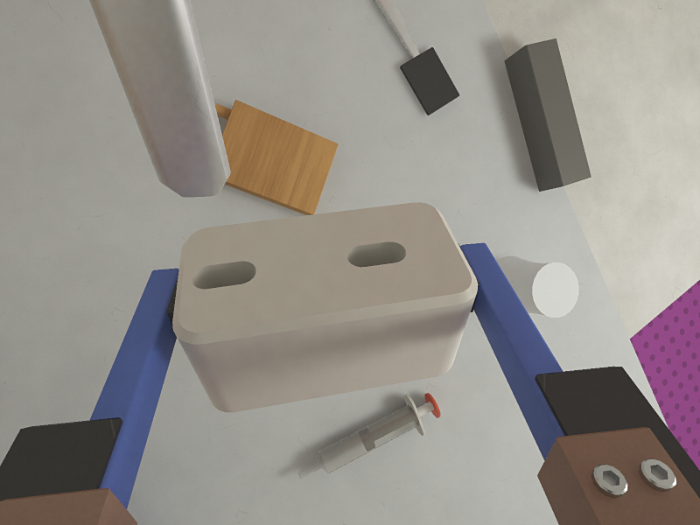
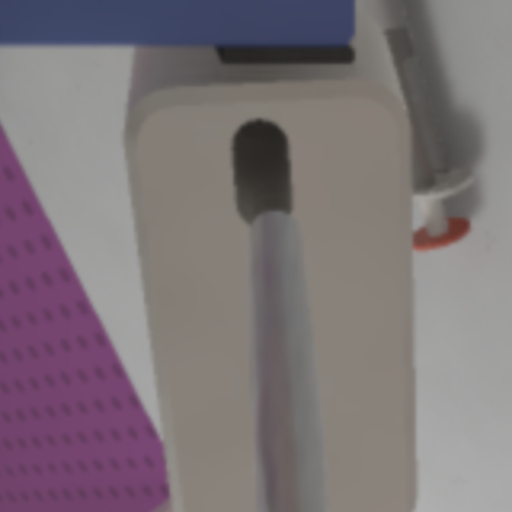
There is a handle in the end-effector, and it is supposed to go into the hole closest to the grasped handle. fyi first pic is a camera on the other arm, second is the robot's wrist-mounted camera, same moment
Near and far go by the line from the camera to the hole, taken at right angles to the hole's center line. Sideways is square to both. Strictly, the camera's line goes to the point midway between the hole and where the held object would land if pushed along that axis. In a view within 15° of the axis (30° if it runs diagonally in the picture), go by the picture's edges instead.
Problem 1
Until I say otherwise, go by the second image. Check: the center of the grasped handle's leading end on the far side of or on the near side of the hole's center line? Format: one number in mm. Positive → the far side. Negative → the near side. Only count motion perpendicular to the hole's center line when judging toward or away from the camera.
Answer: 0.3

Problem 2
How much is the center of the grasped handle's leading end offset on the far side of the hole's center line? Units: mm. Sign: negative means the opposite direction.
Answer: 0.3

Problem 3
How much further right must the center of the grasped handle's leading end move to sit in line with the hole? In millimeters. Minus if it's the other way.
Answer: -0.6

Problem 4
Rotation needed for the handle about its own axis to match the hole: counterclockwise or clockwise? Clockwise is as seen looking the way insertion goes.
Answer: Counterclockwise

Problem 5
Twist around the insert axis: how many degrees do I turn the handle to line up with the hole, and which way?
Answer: 6.1°, counterclockwise
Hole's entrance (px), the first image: (224, 274)
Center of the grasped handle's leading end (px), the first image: (200, 191)
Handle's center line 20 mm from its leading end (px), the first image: (170, 95)
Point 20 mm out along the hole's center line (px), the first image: (203, 211)
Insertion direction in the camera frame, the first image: [0.00, 0.69, 0.72]
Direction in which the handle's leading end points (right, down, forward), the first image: [0.00, 0.69, 0.72]
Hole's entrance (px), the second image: (262, 175)
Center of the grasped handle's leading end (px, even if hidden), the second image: (273, 252)
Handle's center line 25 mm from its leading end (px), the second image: (280, 345)
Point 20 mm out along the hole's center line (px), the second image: (266, 234)
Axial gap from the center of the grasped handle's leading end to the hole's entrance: 24.7 mm
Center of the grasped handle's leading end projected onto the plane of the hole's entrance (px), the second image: (267, 177)
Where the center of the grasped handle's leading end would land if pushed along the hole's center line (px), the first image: (225, 272)

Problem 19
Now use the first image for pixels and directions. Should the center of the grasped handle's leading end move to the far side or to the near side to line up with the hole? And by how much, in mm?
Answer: Near side, 0.6 mm

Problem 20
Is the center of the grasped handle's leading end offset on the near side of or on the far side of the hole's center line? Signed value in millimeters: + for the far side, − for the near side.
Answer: 0.6
